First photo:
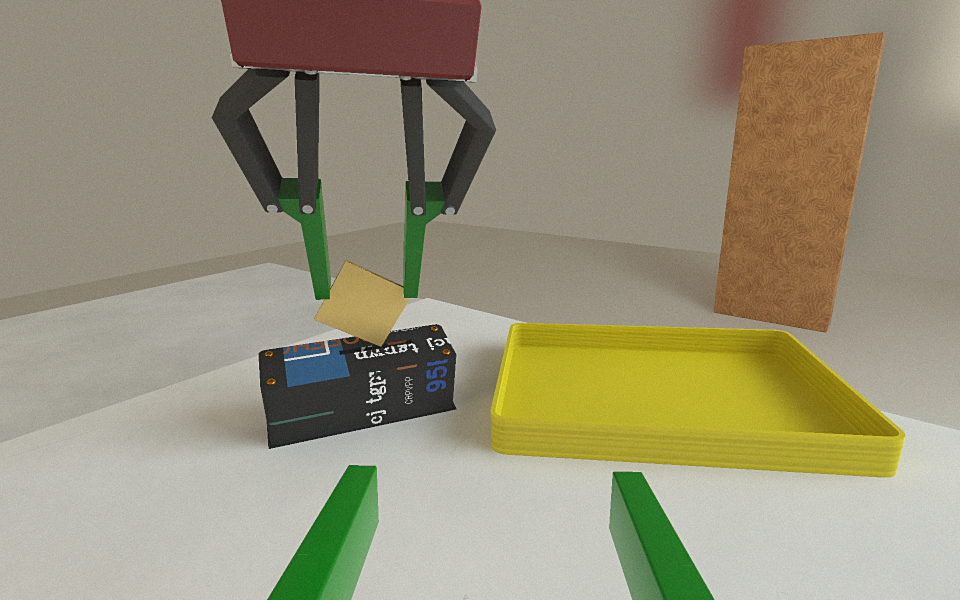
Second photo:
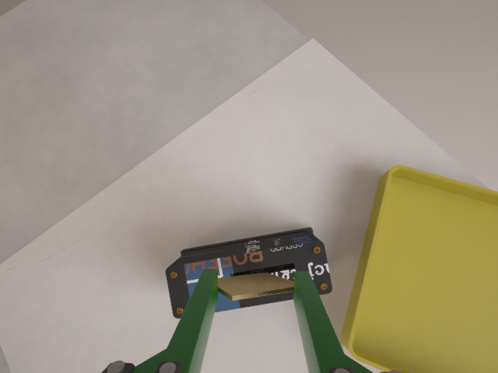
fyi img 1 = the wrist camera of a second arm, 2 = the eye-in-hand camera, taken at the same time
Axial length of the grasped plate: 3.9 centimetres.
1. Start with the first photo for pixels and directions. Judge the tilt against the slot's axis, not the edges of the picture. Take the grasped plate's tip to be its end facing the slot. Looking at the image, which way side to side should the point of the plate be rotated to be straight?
Right
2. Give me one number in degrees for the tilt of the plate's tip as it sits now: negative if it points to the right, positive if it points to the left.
+29°
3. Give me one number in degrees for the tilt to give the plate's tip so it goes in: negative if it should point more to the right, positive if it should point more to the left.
-29°
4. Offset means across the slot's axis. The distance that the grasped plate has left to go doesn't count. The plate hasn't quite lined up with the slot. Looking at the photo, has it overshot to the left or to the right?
It has overshot to the left.
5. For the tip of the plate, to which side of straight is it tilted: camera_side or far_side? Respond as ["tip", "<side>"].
["tip", "camera_side"]
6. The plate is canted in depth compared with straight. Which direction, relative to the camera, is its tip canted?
Toward the camera
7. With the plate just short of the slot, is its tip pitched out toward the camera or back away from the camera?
Out toward the camera
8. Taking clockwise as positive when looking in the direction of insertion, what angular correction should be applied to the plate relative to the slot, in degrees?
-11°
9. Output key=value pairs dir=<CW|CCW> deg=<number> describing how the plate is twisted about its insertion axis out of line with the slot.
dir=CW deg=11
